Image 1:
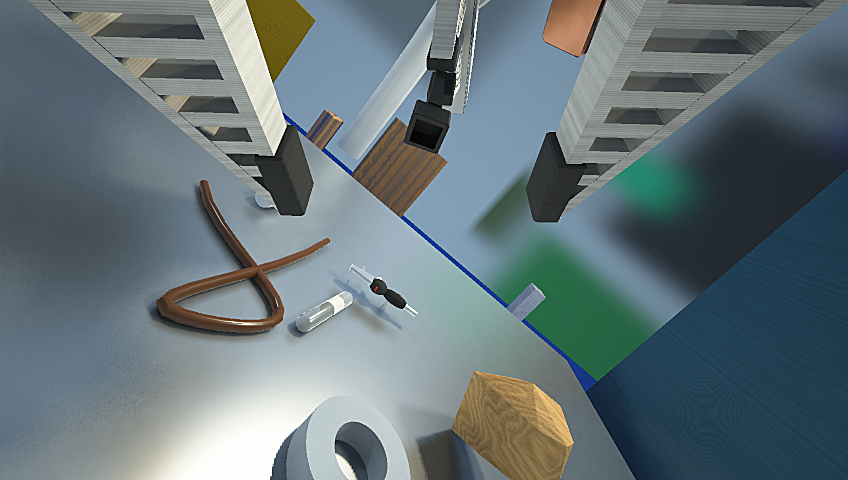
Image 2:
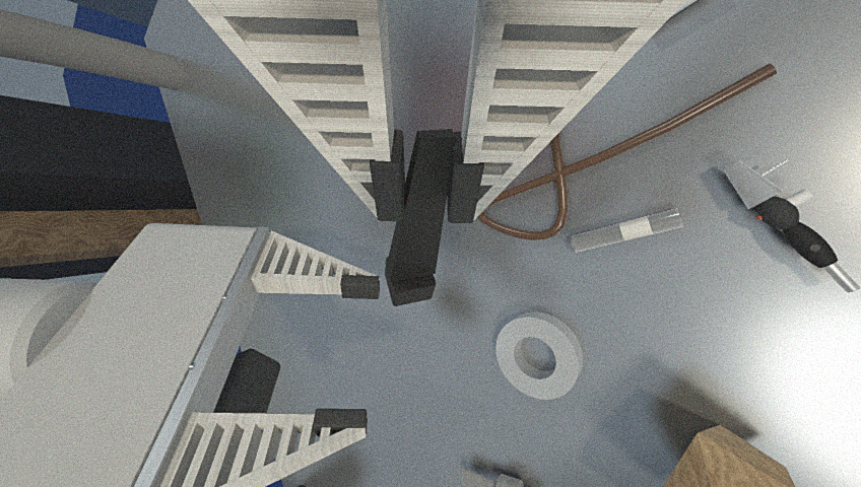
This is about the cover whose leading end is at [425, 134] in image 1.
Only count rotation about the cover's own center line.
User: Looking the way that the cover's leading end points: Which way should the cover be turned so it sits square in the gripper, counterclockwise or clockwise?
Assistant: clockwise
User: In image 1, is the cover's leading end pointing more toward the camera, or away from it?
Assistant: toward
